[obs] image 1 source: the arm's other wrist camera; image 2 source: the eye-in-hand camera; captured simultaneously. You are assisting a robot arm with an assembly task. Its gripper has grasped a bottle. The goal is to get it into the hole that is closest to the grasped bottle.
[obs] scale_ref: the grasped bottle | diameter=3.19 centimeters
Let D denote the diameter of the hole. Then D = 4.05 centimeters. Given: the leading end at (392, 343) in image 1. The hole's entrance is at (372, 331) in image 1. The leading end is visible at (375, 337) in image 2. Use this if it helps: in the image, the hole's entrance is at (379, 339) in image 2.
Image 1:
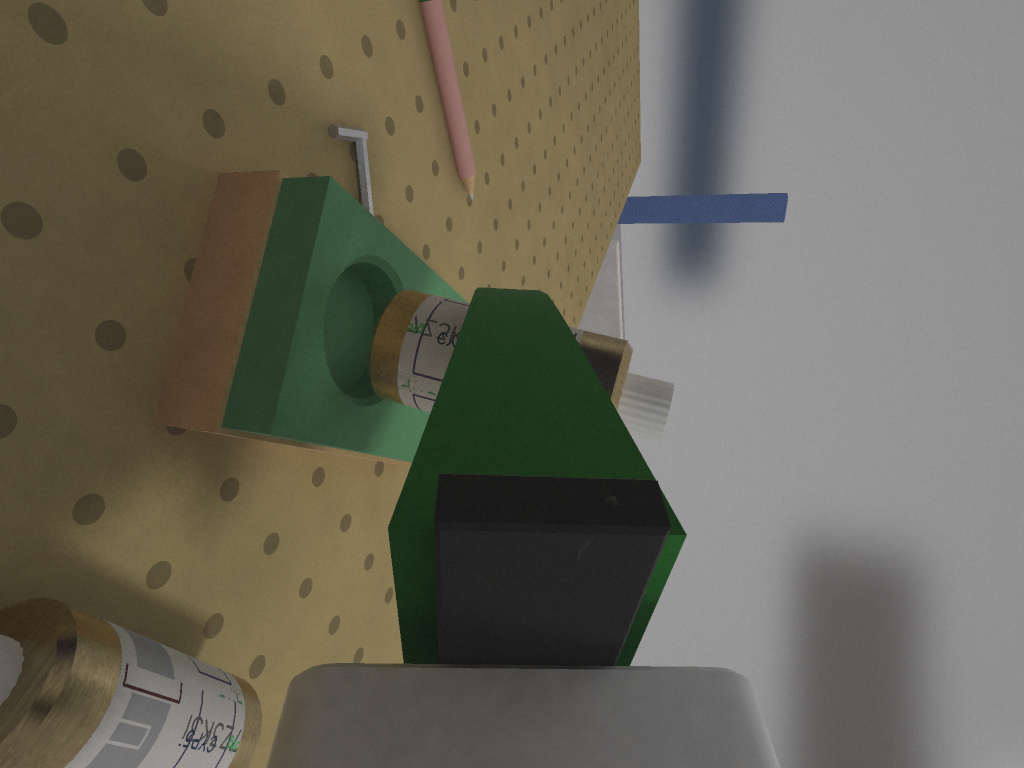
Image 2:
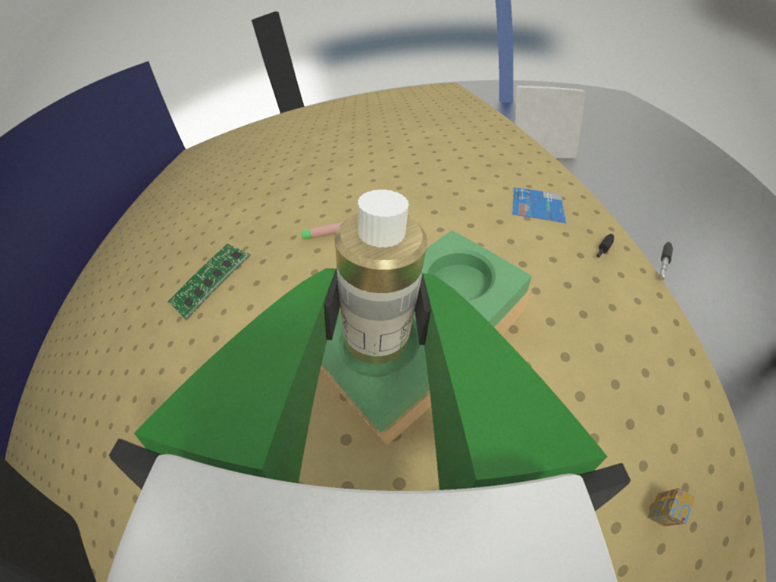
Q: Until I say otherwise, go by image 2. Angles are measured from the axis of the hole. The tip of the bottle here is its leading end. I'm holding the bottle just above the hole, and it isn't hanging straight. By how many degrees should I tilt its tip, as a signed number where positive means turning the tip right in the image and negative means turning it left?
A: 12°
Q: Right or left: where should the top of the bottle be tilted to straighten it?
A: left
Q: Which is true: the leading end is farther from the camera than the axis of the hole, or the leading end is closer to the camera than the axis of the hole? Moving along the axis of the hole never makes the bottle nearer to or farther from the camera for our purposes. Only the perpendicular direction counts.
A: Closer
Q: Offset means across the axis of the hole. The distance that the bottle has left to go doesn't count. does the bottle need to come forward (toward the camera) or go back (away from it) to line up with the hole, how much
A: back, 4.9 mm
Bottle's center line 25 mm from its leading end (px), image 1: (474, 364)
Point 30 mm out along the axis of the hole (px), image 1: (464, 337)
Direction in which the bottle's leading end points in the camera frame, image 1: [-0.95, -0.25, 0.20]
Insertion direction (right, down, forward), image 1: [-0.94, -0.09, 0.33]
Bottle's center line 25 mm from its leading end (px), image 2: (377, 306)
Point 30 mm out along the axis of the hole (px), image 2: (367, 304)
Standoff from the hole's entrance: 9.5 mm
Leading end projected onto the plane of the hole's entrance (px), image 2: (379, 347)
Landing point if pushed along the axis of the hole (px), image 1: (363, 341)
